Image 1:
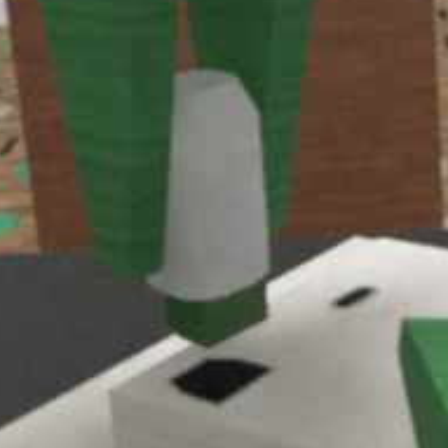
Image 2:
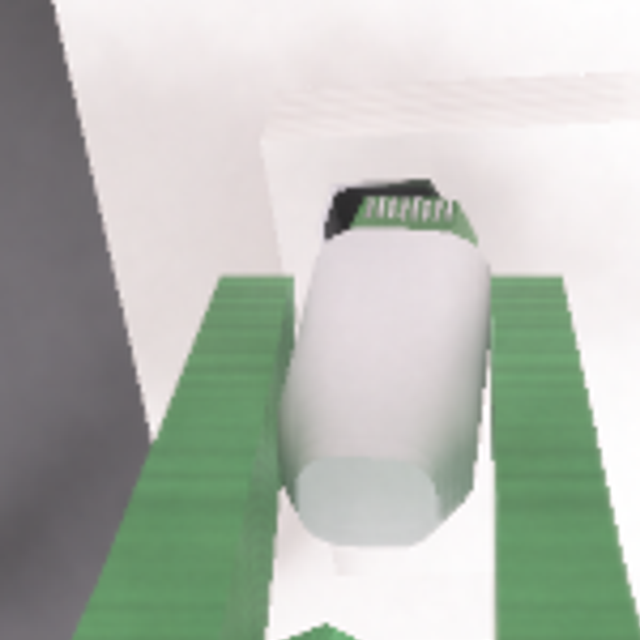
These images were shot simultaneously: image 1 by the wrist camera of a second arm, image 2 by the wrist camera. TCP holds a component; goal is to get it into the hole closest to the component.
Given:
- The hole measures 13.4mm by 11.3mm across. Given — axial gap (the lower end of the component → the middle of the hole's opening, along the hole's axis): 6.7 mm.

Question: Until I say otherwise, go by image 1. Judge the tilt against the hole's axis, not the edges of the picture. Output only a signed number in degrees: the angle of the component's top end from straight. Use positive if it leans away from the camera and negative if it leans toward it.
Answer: -2.1
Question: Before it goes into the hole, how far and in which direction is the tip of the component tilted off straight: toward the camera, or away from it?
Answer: 2.1° away from the camera
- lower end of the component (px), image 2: (412, 241)
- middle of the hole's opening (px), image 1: (217, 377)
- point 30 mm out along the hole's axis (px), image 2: (355, 408)
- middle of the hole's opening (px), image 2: (387, 232)
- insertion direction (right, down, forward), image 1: [0.12, 0.94, 0.33]
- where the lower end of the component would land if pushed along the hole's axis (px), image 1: (217, 364)
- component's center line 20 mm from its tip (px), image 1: (203, 203)
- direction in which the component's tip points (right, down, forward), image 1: [0.10, 0.92, 0.37]
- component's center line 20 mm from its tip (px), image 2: (390, 365)
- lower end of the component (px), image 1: (213, 325)
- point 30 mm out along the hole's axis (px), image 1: (198, 190)
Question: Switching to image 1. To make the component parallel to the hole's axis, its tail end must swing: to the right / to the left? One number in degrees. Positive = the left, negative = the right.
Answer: +0.8
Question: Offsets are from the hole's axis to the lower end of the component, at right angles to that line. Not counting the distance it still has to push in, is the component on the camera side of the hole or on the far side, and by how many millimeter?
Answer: On the far side, 4.7 mm.
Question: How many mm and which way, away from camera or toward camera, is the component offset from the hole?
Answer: 4.7 mm away from the camera.
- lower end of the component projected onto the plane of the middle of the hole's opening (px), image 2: (418, 206)
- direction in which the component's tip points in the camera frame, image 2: [0.08, -0.55, 0.83]
